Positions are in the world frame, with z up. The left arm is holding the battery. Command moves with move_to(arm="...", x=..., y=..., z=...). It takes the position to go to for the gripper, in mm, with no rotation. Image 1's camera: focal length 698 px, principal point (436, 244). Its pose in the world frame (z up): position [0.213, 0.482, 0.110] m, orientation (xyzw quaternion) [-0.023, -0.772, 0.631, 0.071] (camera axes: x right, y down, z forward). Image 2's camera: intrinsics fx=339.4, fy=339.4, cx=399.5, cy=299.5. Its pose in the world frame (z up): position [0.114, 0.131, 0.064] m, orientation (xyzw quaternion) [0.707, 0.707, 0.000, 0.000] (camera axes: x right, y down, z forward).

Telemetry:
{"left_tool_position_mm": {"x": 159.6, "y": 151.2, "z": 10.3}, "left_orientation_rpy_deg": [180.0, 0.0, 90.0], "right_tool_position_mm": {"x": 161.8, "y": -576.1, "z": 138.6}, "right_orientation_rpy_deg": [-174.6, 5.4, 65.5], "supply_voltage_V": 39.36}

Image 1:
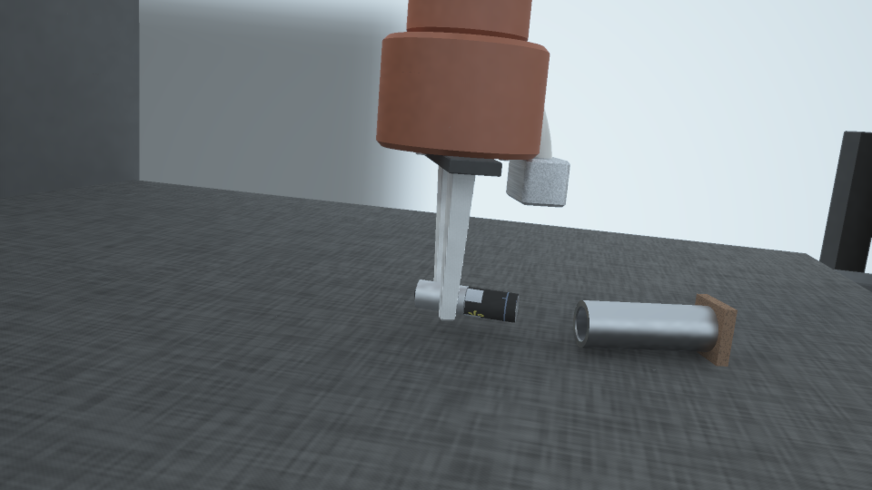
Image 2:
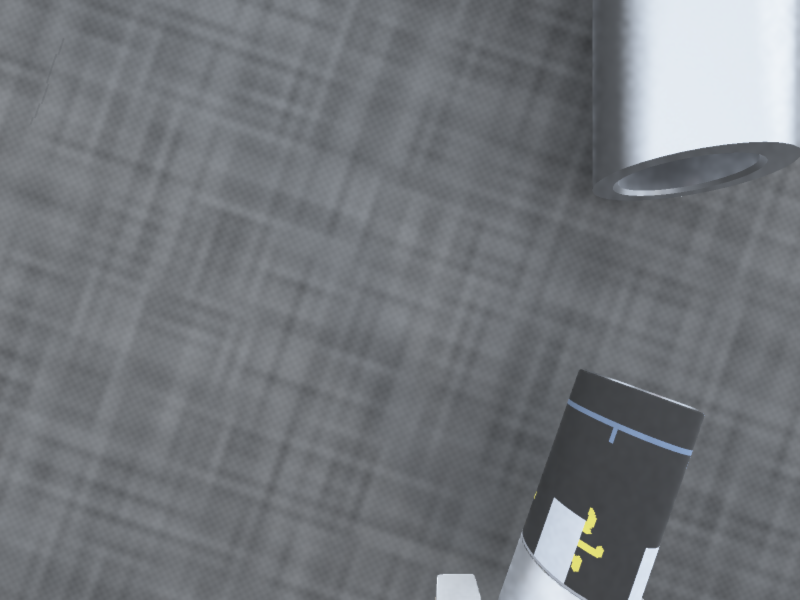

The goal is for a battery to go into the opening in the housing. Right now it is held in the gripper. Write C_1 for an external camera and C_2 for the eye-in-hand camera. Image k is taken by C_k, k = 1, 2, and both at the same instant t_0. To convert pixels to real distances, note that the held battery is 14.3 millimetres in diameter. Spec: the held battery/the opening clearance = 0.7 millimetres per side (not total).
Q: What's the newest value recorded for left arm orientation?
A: [180.0, 0.0, 90.0]
